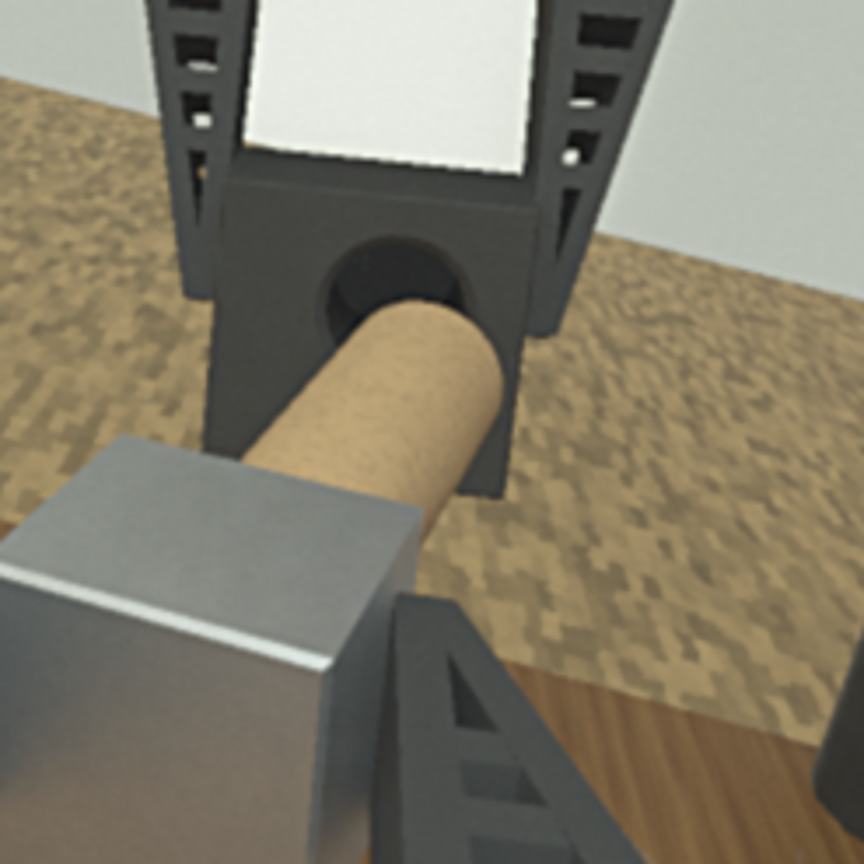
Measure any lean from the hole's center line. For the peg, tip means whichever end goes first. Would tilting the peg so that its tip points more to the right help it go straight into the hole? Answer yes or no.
no
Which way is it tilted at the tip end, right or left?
right
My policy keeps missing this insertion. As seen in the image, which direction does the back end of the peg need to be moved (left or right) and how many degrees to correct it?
Right, 17 degrees
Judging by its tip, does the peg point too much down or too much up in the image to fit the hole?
up
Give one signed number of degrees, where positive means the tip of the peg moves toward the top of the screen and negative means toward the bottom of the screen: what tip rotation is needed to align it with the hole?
-6
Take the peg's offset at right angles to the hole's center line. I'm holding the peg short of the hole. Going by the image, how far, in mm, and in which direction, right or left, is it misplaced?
2.5 mm, right
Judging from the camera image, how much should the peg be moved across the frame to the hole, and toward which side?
2.5 mm toward the left
